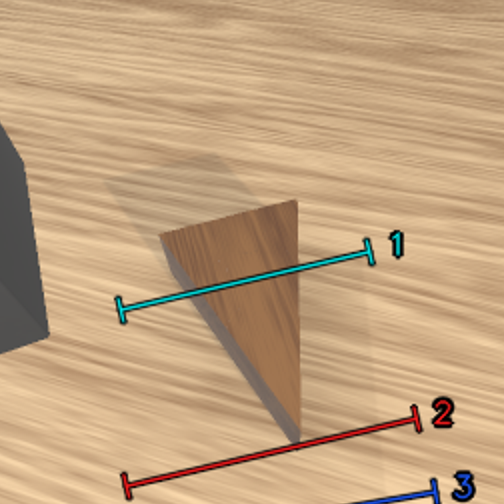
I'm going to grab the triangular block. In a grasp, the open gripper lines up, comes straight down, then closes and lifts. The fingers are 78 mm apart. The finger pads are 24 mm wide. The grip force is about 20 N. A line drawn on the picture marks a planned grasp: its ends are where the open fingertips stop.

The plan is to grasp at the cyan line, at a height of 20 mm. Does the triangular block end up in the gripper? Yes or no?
Yes
